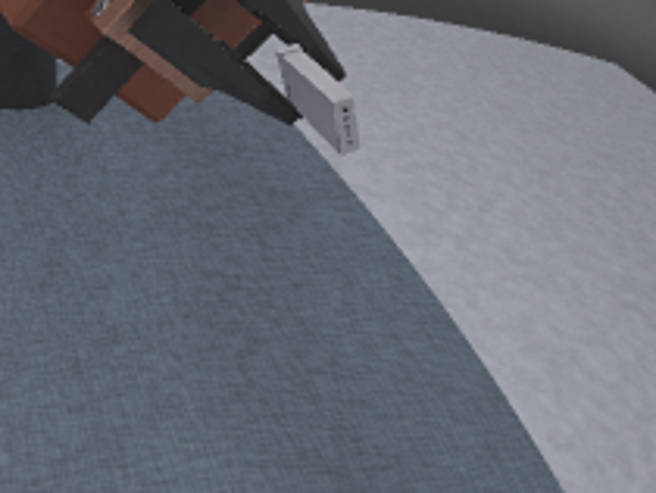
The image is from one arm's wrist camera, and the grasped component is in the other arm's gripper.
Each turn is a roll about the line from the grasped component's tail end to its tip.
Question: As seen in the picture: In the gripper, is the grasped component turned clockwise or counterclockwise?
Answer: Clockwise

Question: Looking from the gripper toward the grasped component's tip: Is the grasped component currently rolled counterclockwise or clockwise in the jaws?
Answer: Counterclockwise

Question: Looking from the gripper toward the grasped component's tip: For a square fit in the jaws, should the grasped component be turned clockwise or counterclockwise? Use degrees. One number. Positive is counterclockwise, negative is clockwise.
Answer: -29.8

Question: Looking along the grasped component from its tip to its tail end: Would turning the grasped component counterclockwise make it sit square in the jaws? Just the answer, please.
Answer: Yes
